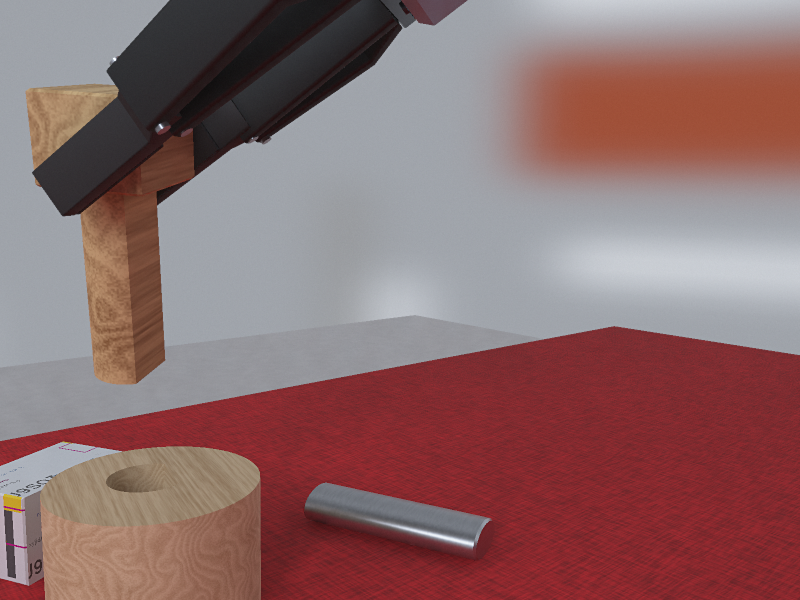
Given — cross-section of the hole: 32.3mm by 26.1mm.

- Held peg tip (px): (132, 369)
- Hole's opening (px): (147, 477)
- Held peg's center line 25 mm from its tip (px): (128, 311)
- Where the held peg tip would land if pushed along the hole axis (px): (135, 478)

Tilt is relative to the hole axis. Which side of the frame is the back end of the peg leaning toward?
Left

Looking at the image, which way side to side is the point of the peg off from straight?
Right

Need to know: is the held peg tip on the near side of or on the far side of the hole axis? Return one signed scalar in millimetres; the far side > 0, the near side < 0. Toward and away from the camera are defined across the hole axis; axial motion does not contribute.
-0.4

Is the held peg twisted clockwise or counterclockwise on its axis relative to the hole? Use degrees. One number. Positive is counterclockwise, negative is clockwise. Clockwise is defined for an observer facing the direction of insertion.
-41

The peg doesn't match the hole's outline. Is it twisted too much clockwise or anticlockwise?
clockwise

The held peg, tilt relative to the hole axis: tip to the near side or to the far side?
Far side

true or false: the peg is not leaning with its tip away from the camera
false
